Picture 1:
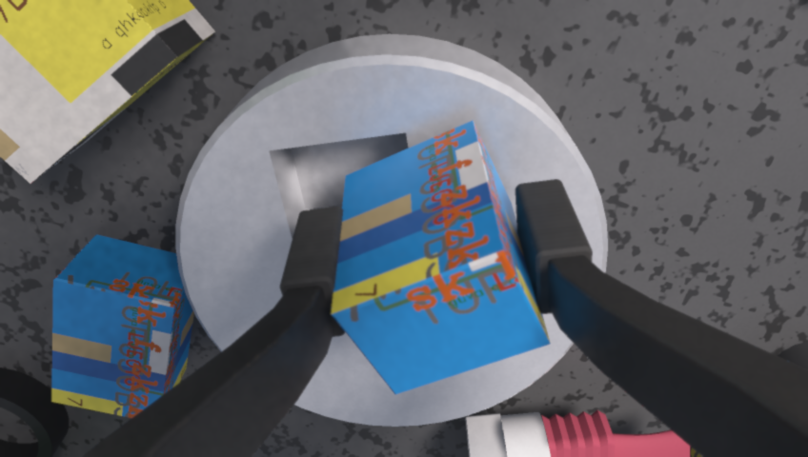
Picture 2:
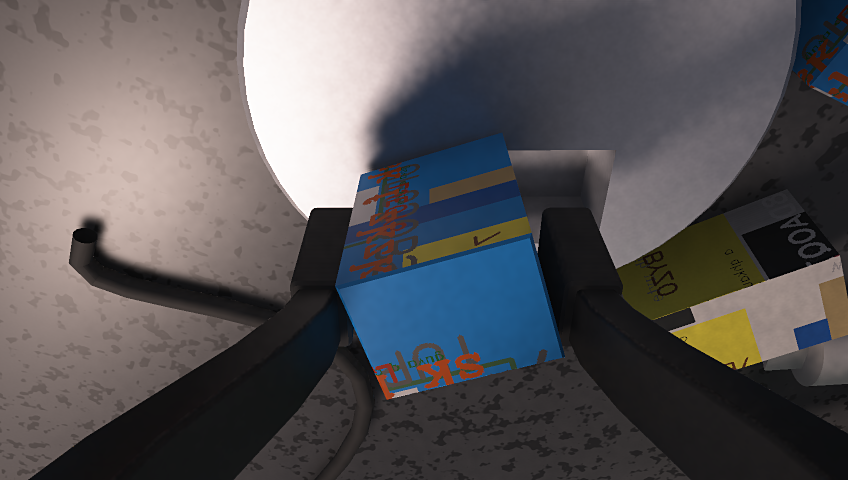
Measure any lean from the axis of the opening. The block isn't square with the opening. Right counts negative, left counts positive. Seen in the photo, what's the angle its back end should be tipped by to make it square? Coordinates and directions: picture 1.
3°

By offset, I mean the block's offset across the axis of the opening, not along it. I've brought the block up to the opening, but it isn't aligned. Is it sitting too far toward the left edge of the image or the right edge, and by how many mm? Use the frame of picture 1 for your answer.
The right edge, 16.6 mm

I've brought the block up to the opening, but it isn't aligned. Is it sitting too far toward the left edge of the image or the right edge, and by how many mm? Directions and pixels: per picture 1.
The right edge, 16.6 mm

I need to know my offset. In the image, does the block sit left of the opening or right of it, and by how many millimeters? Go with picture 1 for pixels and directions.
Right of it, 16.6 mm

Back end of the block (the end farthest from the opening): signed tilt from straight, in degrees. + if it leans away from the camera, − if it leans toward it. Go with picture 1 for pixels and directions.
9°

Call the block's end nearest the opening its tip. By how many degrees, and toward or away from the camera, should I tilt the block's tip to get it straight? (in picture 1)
9 degrees, away from the camera.

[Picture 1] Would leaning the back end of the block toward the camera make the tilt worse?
No

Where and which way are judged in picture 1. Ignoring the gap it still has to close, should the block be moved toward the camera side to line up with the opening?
No

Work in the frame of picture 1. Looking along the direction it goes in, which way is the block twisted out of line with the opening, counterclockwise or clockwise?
It's twisted 18° counterclockwise out of line.

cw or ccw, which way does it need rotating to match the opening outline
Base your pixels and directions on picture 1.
cw

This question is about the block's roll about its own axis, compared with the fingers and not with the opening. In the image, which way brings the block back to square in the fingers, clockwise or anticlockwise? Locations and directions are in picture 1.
clockwise
